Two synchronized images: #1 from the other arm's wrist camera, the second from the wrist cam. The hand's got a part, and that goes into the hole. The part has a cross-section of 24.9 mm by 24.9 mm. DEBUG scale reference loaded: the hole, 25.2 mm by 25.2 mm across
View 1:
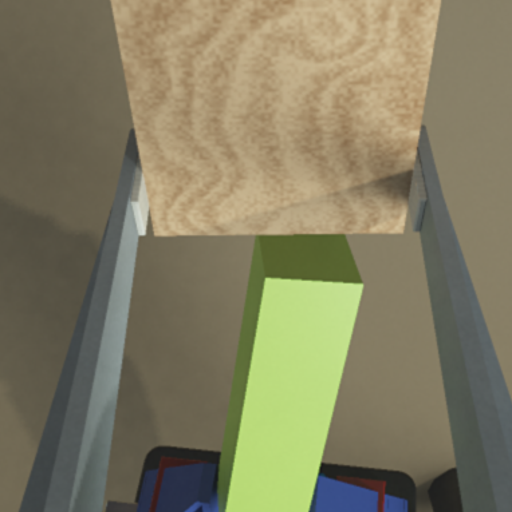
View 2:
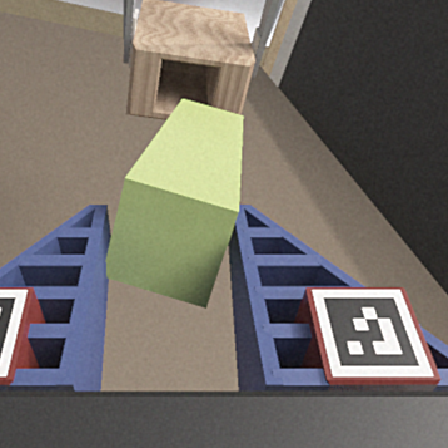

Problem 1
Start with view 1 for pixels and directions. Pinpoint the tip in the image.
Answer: [307, 254]
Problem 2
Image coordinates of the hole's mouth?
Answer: [274, 183]
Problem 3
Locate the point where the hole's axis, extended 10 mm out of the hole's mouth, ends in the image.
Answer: [274, 213]
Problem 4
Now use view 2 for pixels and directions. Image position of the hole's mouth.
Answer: [186, 90]
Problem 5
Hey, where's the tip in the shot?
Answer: [204, 136]
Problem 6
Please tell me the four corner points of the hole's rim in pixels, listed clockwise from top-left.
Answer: [161, 59], [219, 68], [208, 118], [154, 110]
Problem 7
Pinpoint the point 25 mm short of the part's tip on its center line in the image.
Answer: [198, 153]
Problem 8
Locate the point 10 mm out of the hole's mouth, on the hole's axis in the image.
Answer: [185, 101]
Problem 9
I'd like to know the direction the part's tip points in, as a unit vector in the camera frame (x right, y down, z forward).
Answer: [0.15, -0.33, 0.93]
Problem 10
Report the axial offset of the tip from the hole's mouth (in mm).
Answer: 30
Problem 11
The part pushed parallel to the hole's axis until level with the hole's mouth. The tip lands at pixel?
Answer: [203, 100]
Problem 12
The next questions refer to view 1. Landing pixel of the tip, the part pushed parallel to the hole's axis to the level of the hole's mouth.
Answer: [310, 171]
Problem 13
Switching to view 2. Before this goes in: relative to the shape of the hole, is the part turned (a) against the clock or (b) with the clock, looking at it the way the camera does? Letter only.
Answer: b
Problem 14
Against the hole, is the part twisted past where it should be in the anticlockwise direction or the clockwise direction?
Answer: clockwise
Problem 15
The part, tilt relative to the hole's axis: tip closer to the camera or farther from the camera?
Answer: Farther
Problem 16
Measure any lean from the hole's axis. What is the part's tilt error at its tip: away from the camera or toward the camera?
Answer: The tip is off by 19° away from the camera.
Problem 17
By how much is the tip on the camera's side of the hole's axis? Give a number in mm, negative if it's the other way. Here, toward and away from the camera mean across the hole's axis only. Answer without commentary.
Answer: -5
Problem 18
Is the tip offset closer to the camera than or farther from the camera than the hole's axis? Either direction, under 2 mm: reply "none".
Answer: Farther
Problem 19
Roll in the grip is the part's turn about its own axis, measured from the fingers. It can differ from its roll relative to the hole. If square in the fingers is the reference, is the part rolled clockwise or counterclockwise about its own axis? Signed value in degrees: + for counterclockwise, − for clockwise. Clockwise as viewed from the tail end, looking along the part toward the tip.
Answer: -14
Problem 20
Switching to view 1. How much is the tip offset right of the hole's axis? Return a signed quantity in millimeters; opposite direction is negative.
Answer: 8
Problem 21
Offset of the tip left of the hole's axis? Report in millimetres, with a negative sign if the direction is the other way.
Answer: -8
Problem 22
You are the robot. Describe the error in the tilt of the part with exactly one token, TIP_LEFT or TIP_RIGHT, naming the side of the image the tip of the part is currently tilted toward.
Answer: TIP_RIGHT
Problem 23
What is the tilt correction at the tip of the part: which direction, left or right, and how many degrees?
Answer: Left, 9°
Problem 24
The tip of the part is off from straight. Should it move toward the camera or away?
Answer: toward
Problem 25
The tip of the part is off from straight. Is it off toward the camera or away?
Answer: away
